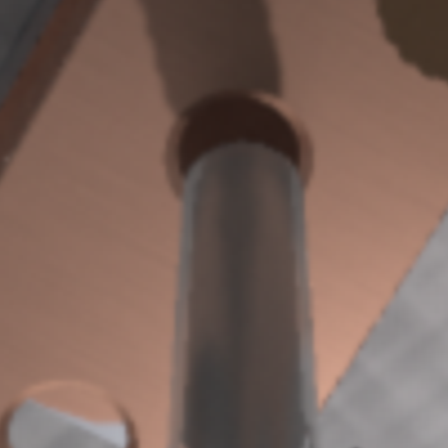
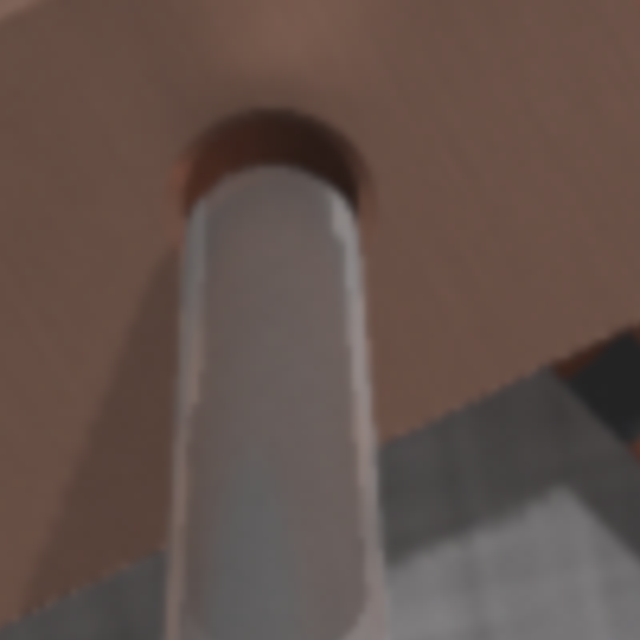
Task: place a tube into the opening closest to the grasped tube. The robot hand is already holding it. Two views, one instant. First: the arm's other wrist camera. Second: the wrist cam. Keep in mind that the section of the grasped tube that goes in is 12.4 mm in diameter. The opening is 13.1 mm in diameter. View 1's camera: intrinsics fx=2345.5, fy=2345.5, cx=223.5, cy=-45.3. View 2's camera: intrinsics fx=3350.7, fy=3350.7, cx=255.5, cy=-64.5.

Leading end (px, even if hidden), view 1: (243, 195)
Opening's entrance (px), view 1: (238, 159)
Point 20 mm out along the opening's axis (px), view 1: (238, 235)
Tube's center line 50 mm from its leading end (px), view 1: (243, 430)
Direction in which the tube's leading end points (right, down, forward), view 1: [0.01, -0.29, 0.96]
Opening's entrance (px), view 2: (270, 208)
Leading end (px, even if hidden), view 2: (271, 242)
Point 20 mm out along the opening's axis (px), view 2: (272, 322)
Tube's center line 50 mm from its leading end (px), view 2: (276, 590)
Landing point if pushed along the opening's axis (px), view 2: (270, 198)
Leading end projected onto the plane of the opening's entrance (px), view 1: (243, 165)
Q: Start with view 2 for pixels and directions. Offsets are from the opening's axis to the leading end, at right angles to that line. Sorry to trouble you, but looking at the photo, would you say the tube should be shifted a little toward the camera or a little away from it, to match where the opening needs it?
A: away
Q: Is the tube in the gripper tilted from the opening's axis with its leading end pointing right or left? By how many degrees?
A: 0 degrees
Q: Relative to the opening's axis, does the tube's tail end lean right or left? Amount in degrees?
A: 0 degrees
